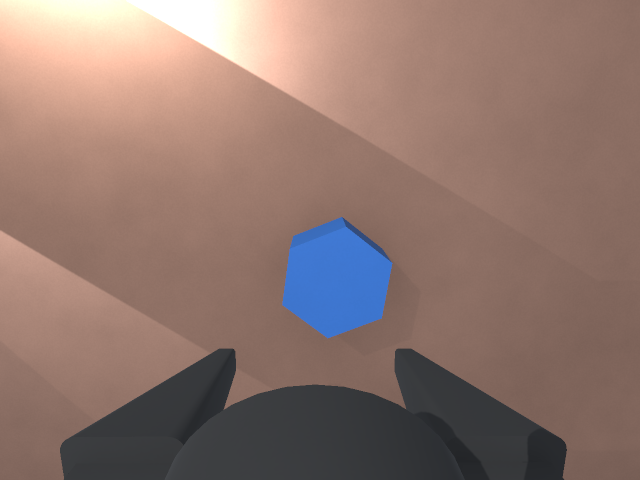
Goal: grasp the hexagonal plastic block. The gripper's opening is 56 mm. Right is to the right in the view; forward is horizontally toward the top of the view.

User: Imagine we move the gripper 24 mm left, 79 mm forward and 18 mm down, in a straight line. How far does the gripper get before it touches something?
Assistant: All the way

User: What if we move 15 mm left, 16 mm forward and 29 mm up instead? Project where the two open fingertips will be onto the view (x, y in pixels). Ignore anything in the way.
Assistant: (155, 361) and (360, 361)

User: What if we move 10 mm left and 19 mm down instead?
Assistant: (220, 335) and (360, 335)

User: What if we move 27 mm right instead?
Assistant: (312, 359) and (471, 359)
